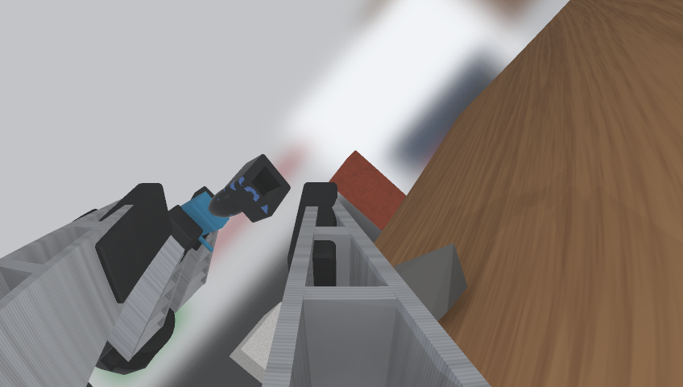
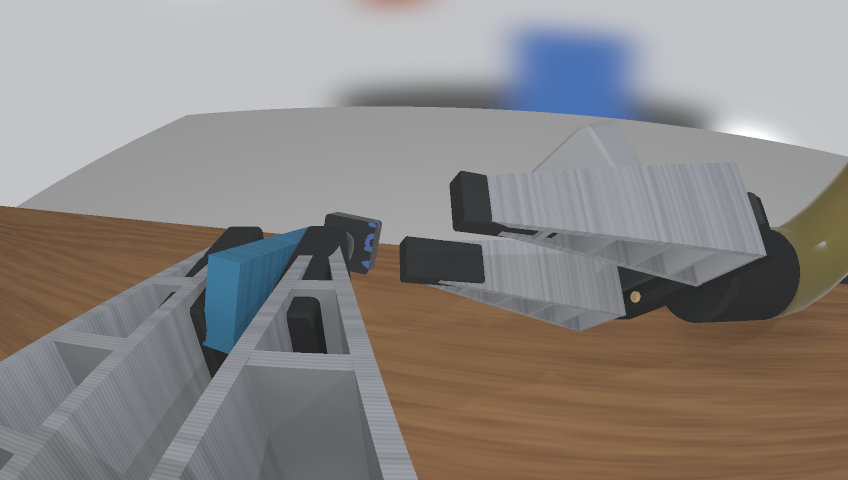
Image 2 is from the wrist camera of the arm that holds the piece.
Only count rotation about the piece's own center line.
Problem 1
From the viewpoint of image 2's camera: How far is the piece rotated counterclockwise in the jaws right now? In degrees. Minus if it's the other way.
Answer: -11

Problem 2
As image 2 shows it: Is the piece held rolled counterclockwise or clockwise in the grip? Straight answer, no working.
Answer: Clockwise
